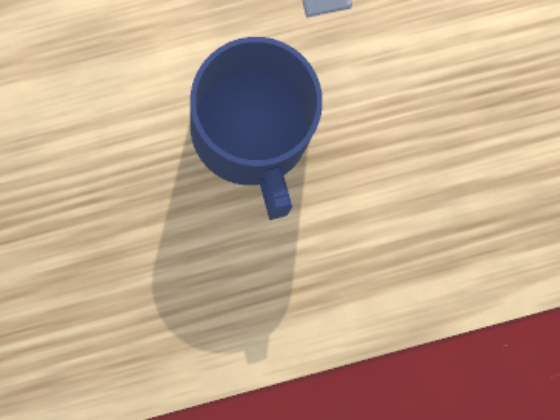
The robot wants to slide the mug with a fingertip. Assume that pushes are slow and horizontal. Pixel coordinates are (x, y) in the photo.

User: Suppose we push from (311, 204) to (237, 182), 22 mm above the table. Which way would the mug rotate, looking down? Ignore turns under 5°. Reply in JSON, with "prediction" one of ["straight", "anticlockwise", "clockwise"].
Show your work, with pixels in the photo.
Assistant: In the photo, it goes mostly left.
The center of mass is at (254, 124).
The push's line passes below the center of mass.
Pushing left, below the center of mass, turns it clockwise.
Answer: {"prediction": "clockwise"}
